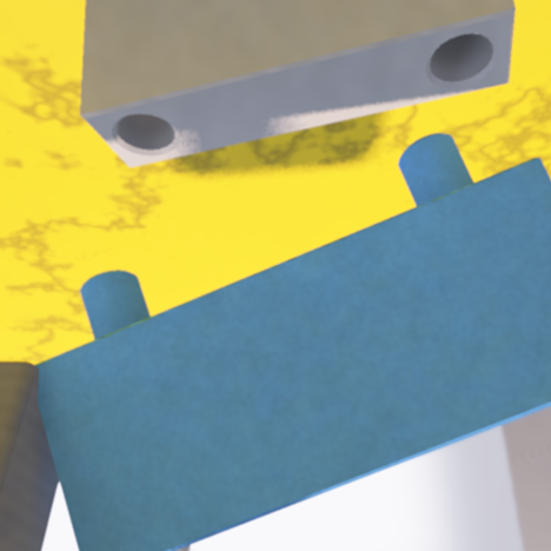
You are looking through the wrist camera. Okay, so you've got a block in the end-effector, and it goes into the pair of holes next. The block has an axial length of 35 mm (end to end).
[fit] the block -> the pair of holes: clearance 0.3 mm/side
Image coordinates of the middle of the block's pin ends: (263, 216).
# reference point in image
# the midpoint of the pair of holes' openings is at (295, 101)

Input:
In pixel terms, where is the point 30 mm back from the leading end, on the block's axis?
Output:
(349, 440)
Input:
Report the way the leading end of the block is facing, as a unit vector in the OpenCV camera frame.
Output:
[-0.35, -0.91, 0.20]
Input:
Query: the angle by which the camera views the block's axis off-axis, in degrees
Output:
64 degrees
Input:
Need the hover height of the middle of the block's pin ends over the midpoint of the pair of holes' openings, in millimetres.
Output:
15.9 mm
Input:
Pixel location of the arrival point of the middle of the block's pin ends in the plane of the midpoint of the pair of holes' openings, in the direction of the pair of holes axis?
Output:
(257, 111)
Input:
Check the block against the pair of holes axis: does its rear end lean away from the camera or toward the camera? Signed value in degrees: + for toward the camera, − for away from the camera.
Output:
-4
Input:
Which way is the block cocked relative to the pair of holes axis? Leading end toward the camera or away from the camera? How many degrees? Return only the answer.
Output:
Toward, 4 degrees
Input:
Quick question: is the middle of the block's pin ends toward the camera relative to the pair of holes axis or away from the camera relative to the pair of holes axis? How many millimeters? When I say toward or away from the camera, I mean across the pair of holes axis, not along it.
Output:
Away, 1.6 mm
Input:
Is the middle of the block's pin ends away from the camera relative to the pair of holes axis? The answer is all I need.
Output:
Yes
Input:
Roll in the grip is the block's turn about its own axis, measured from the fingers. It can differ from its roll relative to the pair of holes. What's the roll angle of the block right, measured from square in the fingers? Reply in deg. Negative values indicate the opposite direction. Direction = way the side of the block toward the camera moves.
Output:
-6
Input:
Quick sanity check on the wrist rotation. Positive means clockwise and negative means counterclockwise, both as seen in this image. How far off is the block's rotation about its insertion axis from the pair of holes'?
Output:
4°
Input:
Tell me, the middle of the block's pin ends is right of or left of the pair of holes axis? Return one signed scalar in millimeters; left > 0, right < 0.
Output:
5.2
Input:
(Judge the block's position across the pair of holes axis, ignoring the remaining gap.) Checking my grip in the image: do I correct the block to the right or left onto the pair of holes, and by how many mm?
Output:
Right, 5.2 mm
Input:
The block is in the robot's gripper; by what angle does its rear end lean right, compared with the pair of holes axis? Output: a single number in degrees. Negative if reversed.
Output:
16
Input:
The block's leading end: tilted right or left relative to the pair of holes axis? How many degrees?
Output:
Left, 16 degrees
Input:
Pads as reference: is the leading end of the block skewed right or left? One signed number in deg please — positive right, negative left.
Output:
-20
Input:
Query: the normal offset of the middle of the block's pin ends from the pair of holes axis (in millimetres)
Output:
5.4 mm
